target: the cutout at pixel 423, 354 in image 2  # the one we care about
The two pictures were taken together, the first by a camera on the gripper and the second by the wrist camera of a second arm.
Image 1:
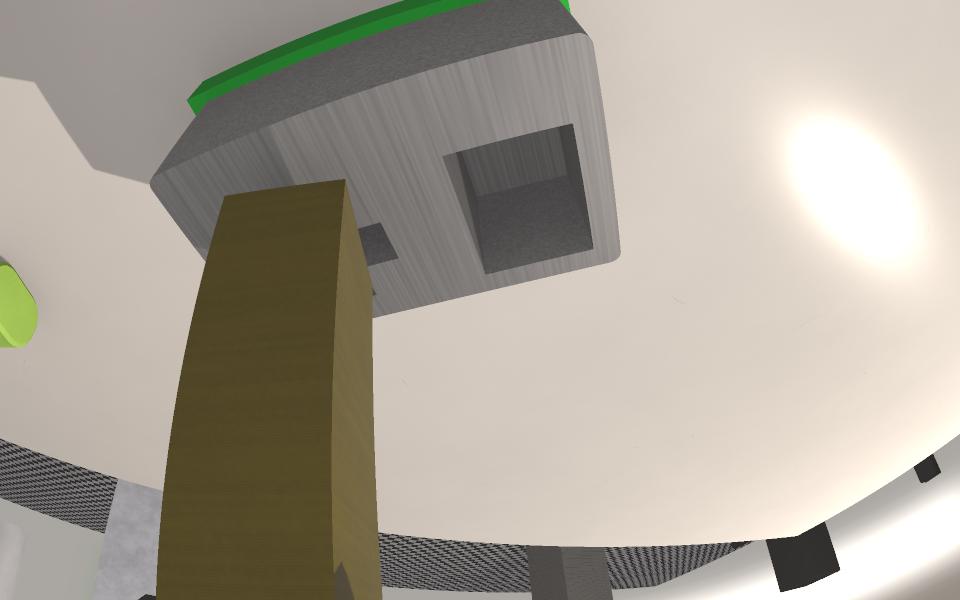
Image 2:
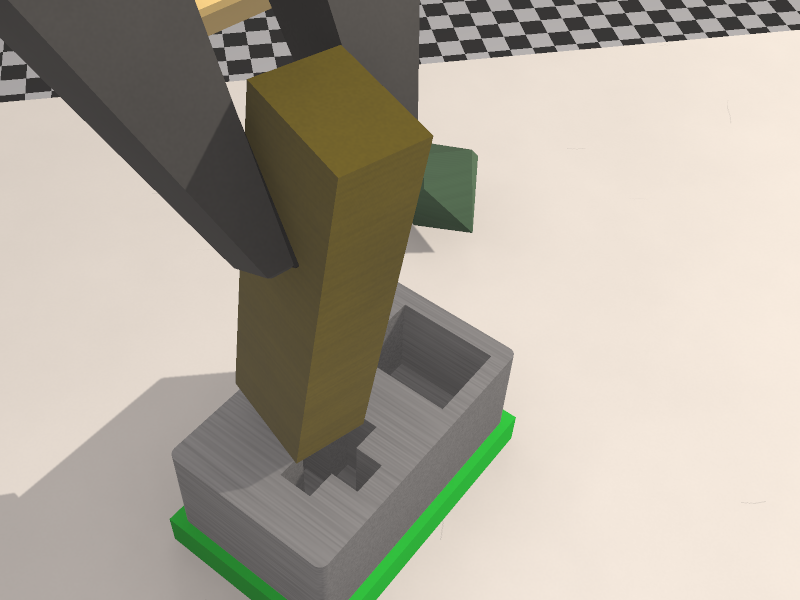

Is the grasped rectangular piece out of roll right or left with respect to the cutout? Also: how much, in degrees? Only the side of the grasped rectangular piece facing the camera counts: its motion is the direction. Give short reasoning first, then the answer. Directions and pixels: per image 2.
Across its leading end, its midline runs from (265, 422) to (331, 384)
Matched to the cutout, that would run from (271, 429) to (325, 378)
So it's rolled about 14° left
=> Left, 14°
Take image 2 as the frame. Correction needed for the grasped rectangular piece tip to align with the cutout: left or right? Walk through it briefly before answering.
Leading end at (299, 403), cutout at (423, 354)
Gap along the axis ≈ 9.3 mm
Pushed straight in, it lands at (300, 423)
Its miss has a component of 121.3 px left
Scale that way ≈ 3.56 px/mm
Offset = 121.3 / 3.56 = 34.1 mm
=> Right
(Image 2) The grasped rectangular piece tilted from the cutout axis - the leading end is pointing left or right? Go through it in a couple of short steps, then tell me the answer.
Leading end at (299, 403)
50 mm back along its center line: (314, 288)
If it were straight, that would be at (290, 274)
The difference has a component of 25.0 px right
At about 4.44 px/mm, that's 25.0 / 4.44 = 5.6 mm
Its back end leans asin(5.6 / 50) = 6° that way, so its leading end points left
=> Left
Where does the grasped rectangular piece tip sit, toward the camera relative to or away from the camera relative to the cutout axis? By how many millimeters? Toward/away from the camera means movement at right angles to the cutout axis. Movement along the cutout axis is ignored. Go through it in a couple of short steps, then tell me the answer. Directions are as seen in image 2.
Image 2: leading end at (299, 403), cutout at (423, 354)
Image 1: leading end at (303, 244), cutout at (525, 205)
Let g be the gap along the axis, d the offset away from image 2's camera, and s the offset to the right in image 2
s ≈ -34.0 mm
In image 2 it looks -15.8 mm out along the axis: 0.62 g + 0.78 d + 0.07 s = -15.8
In image 1 it looks -2.8 mm out along the axis: 0.61 g - 0.5 d + 0.61 s = -2.8
Solving: g = 9.3 mm, d = -24.6 mm
=> Toward, 24.6 mm
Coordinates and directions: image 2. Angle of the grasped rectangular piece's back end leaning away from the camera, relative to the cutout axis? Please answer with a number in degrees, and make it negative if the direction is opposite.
-4
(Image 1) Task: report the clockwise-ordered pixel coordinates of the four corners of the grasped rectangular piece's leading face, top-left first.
(224, 195), (345, 178), (372, 286), (273, 296)
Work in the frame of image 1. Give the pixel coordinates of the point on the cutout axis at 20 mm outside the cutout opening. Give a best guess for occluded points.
(540, 276)
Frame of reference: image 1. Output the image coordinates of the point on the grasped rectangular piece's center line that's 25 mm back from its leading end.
(291, 363)
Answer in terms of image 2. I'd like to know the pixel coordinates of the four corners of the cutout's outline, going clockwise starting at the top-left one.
(354, 353), (405, 304), (491, 356), (442, 409)
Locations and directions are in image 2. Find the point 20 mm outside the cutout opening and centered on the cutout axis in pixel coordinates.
(427, 309)
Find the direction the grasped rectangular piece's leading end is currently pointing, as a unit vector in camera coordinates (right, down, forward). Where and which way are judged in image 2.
[-0.15, 0.60, 0.78]
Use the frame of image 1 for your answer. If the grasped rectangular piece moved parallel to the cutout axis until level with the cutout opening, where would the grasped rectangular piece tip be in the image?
(312, 213)
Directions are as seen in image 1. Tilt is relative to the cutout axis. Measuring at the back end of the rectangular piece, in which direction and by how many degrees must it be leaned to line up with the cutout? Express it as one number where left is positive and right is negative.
+3°
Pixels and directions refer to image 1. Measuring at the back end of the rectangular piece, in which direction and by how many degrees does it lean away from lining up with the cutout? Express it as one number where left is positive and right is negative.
-3°
